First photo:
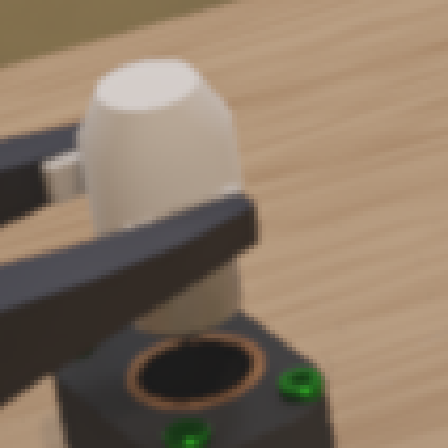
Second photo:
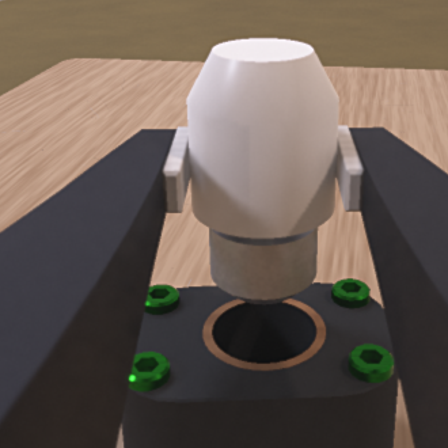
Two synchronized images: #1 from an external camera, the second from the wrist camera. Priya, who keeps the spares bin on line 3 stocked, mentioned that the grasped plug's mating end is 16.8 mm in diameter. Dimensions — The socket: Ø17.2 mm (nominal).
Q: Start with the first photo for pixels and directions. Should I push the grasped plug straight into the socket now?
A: Yes. It's lined up and straight, so guide it straight in.

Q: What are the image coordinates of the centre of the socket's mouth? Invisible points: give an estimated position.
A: x=195, y=370

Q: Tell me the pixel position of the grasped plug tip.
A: x=187, y=318

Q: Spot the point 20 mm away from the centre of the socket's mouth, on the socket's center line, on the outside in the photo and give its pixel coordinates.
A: x=174, y=250

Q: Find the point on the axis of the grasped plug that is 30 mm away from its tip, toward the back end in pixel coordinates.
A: x=155, y=134

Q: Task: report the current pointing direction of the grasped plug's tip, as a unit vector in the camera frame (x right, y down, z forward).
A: [0.11, 0.87, 0.49]

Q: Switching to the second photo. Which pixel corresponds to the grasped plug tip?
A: x=263, y=283

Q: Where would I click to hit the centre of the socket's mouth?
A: x=264, y=329

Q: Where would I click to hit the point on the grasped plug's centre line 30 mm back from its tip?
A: x=262, y=102

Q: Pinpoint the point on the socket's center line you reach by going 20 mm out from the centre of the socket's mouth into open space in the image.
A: x=263, y=220

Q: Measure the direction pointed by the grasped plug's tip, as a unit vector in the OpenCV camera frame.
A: [0.00, 0.93, 0.36]

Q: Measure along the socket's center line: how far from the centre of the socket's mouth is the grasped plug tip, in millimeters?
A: 9 mm

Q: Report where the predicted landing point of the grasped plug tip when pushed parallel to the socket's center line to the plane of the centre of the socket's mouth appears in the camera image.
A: x=264, y=329

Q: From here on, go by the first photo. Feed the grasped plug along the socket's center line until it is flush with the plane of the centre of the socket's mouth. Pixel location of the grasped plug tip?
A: x=196, y=370
